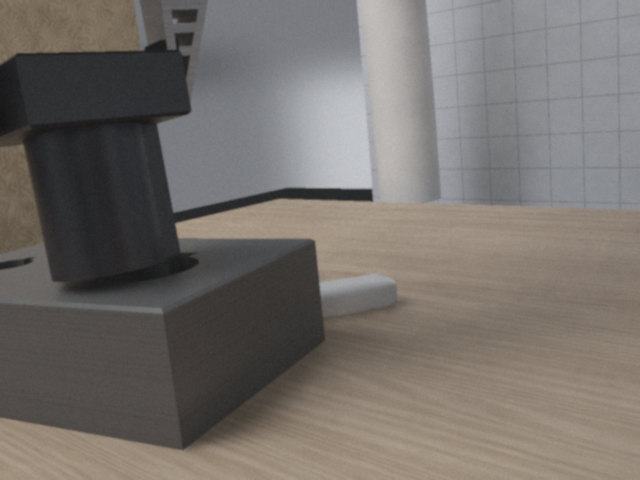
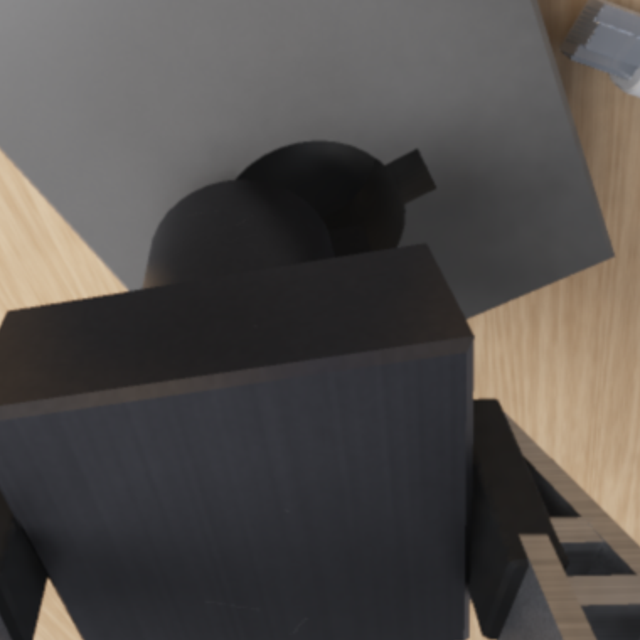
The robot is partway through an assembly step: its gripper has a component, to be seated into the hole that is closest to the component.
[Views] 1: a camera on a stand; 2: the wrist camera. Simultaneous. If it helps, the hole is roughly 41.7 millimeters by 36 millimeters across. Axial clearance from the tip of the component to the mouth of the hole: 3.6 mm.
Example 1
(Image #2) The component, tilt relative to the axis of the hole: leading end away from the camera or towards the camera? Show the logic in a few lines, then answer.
If it were straight, the component would be seen about 36° from end-on
It's seen about 30° from end-on
Its tail end leans 36 - 30 = 6° towards the camera, so its leading end points away from the camera
Final answer: away
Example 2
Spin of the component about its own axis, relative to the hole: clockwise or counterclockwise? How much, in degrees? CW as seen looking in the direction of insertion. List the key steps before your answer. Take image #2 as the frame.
Across its leading end, its midline runs from (137, 282) to (348, 248)
Matched to the hole, that would run from (153, 312) to (337, 214)
So it's rolled about 21° clockwise
Final answer: 21 degrees clockwise
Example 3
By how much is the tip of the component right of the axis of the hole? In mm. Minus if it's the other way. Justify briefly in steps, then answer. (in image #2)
Leading end at (241, 266), hole at (311, 227)
Gap along the axis ≈ 3.6 mm
Pushed straight in, it lands at (241, 255)
Its miss has a component of 72.7 px left
Scale that way ≈ 5.15 px/mm
Offset = 72.7 / 5.15 = 14.1 mm
Final answer: -14.1
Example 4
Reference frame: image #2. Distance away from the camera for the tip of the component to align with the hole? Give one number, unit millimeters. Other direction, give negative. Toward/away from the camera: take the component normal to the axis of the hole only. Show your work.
Image #2: leading end at (241, 266), hole at (311, 227)
Image #1: leading end at (110, 269), hole at (146, 268)
Let g be the gap along the axis, d the offset away from image #2's camera, and s the offset to the right in image #2
s ≈ -14.1 mm
In image #2 it looks 4.5 mm out along the axis: 0.55 g + 0.83 d + 0.08 s = 4.5
In image #1 it looks 1.6 mm out along the axis: 0.98 g - 0.19 d + 0.08 s = 1.6
Solving: g = 3.6 mm, d = 4.4 mm
Final answer: -4.4
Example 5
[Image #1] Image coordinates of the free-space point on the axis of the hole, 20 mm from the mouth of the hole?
(137, 210)
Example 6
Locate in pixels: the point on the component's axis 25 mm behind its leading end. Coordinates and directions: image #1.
(94, 192)
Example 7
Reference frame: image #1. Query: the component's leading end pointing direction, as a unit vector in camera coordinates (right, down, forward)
[0.16, 0.98, 0.12]
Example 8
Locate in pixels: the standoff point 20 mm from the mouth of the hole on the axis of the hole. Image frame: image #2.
(323, 291)
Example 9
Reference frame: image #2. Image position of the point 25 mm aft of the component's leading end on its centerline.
(244, 343)
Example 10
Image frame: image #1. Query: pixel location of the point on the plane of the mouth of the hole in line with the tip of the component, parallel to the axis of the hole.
(111, 279)
